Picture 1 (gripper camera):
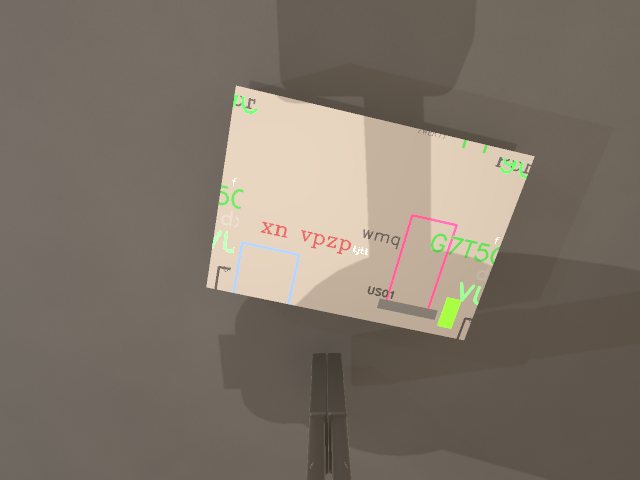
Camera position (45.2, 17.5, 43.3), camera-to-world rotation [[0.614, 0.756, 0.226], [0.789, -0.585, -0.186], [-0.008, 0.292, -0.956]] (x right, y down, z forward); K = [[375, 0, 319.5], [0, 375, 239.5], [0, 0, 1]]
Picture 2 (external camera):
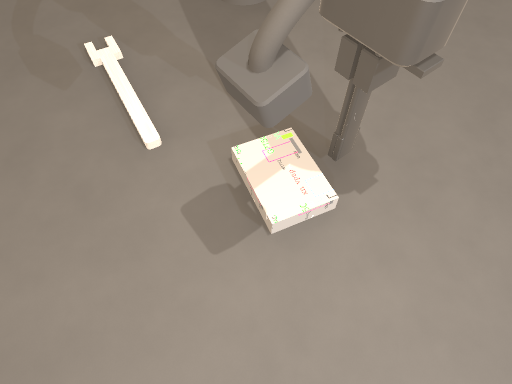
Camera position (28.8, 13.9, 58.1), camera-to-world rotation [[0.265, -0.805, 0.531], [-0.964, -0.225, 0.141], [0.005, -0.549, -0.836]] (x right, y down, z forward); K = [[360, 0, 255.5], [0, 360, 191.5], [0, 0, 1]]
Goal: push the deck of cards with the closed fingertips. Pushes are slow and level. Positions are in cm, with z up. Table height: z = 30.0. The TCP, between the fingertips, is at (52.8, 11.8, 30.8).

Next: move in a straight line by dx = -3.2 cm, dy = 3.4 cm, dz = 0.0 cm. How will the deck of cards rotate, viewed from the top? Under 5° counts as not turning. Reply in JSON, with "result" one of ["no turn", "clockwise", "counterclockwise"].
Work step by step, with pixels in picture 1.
The push goes from (327, 379) to (347, 269).
In picture 1, it goes mostly up.
The center of mass is at (358, 218).
The push's line passes through the center of mass.
Pushing up, through the center of mass, slides it with almost no turn.
Answer: {"result": "no turn"}

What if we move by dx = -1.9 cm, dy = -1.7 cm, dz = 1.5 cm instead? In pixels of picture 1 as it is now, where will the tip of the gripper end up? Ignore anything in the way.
(256, 396)

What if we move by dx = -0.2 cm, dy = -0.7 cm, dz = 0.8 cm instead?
(310, 399)

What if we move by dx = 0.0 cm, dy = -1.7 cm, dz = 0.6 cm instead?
(292, 412)
